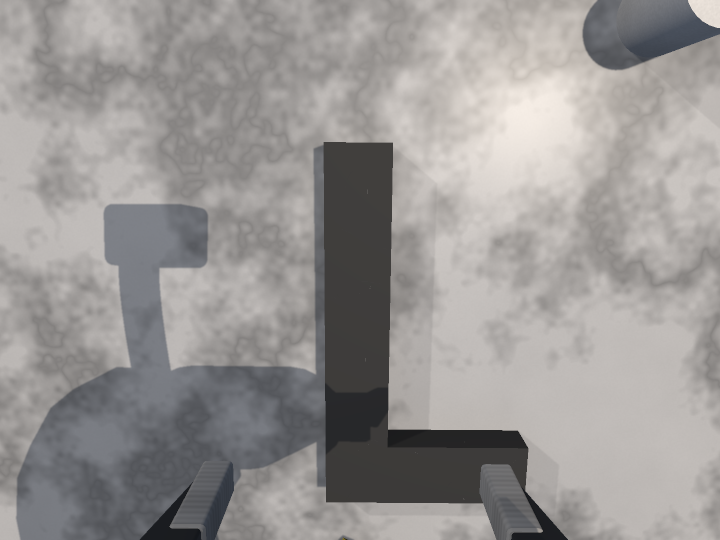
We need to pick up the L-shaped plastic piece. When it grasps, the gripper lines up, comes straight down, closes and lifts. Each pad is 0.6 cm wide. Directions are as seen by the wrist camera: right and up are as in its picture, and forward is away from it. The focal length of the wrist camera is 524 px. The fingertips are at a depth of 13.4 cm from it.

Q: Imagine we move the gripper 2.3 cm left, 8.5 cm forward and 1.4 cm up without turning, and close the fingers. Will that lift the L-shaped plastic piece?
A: No.

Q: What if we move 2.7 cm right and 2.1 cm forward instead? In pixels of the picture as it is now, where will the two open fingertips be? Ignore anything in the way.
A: (343, 448) and (556, 451)

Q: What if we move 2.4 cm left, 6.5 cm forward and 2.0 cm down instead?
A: (212, 460) and (377, 462)
